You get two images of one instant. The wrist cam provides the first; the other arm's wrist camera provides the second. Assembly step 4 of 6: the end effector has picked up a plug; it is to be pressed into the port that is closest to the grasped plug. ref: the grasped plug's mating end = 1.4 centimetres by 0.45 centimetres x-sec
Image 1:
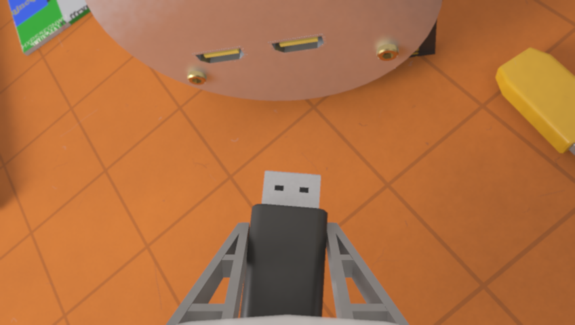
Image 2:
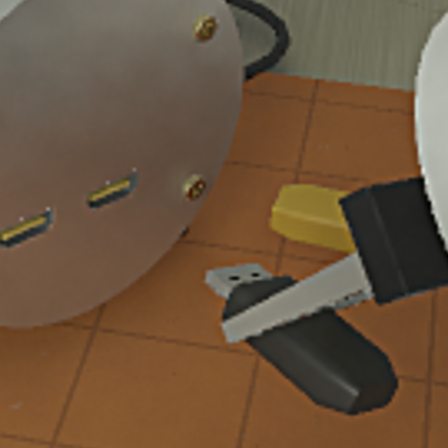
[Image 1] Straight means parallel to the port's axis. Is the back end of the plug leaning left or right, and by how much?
Left, 3°
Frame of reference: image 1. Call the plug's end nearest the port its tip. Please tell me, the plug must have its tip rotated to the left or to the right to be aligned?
To the left.
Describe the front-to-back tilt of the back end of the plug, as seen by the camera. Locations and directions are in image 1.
Leaning away from the camera
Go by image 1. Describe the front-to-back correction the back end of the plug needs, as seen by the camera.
Leaning toward the camera
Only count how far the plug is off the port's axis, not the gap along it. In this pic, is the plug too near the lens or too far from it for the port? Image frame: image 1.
Too near
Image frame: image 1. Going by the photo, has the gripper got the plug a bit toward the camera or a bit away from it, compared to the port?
A bit toward the camera, 1 mm.
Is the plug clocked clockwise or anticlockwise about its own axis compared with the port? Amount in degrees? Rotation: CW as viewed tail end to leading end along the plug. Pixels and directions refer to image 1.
17° clockwise
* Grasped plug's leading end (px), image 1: (292, 174)
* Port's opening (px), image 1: (298, 45)
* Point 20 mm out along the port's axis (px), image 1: (296, 107)
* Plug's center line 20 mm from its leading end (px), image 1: (286, 254)
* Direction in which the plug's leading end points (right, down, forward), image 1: [0.08, -0.95, 0.30]
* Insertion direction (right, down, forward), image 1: [0.04, -0.94, 0.33]
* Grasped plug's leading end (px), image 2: (228, 274)
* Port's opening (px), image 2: (113, 192)
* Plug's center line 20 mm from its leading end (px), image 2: (290, 327)
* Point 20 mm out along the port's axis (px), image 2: (169, 233)
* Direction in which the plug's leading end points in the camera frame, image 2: [-0.58, -0.57, 0.59]
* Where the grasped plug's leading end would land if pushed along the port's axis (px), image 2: (112, 189)
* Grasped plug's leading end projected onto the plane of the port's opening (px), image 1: (297, 43)
